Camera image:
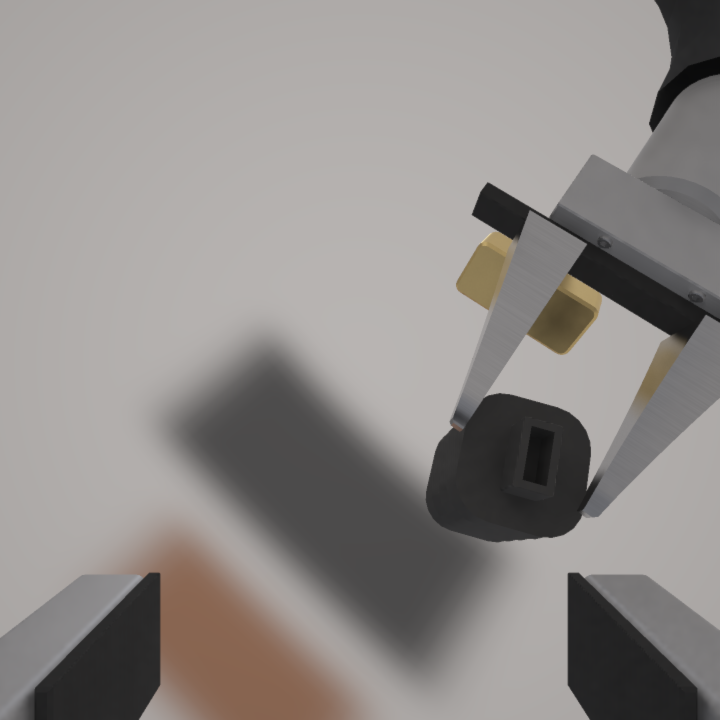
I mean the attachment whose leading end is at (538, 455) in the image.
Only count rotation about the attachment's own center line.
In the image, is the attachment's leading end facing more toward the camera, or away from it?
toward
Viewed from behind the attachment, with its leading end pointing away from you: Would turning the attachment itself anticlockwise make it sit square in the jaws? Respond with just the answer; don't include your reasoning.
yes
